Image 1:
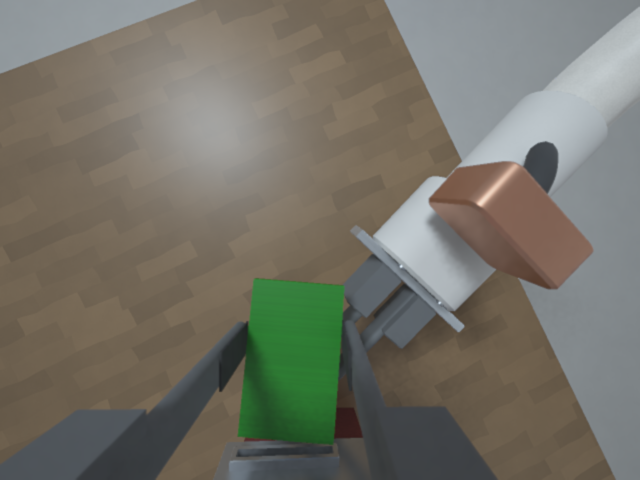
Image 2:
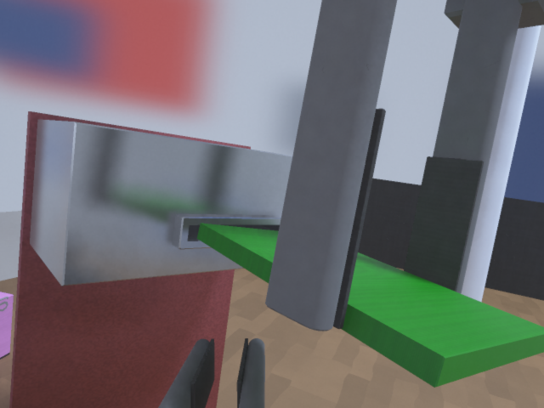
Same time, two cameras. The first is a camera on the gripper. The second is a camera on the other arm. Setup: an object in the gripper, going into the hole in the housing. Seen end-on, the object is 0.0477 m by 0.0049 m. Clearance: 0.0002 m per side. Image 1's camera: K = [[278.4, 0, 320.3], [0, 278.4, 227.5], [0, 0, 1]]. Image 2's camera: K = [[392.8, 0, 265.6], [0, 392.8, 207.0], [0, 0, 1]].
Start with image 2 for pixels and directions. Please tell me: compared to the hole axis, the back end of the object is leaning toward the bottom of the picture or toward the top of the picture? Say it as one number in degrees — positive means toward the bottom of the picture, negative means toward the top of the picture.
+3
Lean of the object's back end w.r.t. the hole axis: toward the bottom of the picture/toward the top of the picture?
down
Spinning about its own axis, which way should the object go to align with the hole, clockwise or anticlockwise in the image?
It should go anticlockwise.
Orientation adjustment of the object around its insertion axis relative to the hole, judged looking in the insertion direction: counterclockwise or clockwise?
counterclockwise
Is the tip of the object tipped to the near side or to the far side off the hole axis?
far side
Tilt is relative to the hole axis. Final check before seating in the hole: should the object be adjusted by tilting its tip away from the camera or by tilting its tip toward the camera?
It should be adjusted by tilting its tip 3° toward the camera.
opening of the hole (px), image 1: [285, 451]
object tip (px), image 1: [285, 438]
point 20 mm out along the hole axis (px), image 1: [286, 410]
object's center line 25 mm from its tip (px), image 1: [290, 386]
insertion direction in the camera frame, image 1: [-0.02, 1.00, -0.05]
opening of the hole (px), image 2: [249, 232]
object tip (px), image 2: [261, 236]
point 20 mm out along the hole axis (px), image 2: [288, 246]
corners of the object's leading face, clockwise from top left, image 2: [200, 222], [312, 234], [309, 246], [196, 238]
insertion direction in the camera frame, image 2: [-0.64, -0.18, 0.75]
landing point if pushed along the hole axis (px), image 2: [249, 231]
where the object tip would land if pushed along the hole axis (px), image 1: [285, 451]
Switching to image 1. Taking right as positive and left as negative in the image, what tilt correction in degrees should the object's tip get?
4°
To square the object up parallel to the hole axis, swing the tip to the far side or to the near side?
far side
